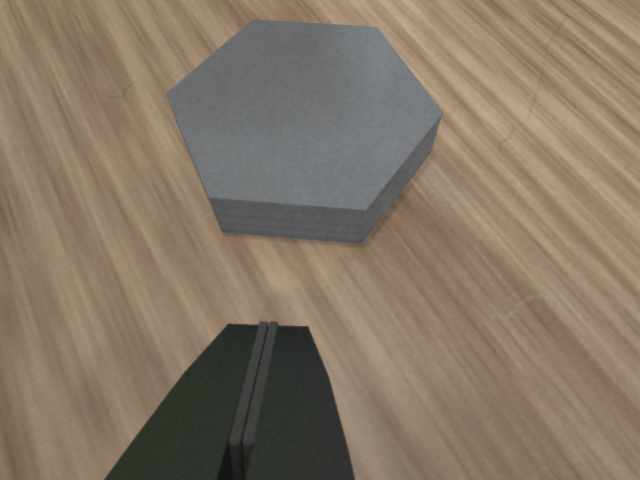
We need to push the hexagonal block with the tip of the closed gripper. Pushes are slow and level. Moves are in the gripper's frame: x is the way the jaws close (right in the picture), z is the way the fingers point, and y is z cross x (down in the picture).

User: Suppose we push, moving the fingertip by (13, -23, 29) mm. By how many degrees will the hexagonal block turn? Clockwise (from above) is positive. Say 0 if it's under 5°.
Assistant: -16
